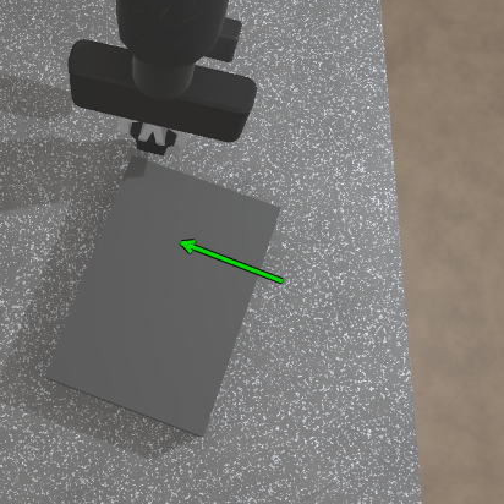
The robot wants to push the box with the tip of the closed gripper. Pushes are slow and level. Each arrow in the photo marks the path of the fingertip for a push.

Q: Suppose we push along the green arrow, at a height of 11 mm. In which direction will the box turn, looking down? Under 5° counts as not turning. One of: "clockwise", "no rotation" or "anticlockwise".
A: anticlockwise
